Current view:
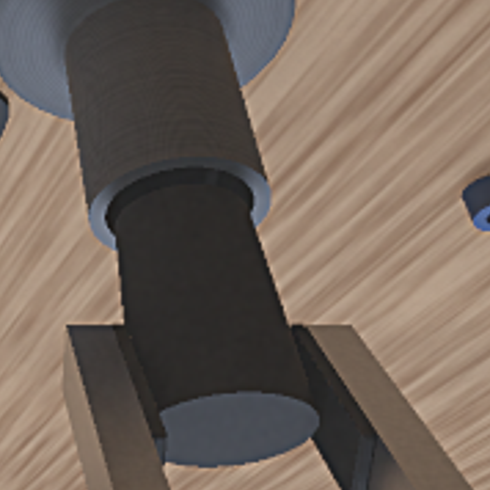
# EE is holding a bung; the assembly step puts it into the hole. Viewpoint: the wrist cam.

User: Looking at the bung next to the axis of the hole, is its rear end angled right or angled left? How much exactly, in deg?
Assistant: 0 deg
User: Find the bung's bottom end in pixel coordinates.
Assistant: (181, 222)
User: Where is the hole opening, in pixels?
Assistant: (179, 211)
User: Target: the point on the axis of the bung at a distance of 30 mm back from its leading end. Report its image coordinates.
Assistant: (221, 404)
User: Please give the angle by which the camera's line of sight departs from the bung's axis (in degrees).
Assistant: 57 deg
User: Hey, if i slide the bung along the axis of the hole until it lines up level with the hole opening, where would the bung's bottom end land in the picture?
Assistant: (178, 211)
